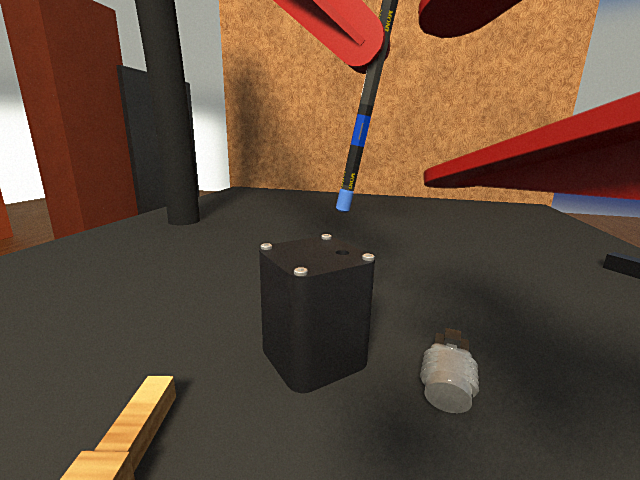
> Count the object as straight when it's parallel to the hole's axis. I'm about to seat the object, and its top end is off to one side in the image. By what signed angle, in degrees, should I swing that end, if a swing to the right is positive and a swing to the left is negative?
-10.2°

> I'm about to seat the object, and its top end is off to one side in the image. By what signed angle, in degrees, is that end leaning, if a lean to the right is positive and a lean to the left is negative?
10.2°

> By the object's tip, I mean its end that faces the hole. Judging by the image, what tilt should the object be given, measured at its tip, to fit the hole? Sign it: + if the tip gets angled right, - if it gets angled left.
10.2°

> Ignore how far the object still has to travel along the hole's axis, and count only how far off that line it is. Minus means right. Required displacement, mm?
-1 mm

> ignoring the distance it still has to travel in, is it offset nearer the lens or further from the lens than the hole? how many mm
nearer the lens, 5 mm
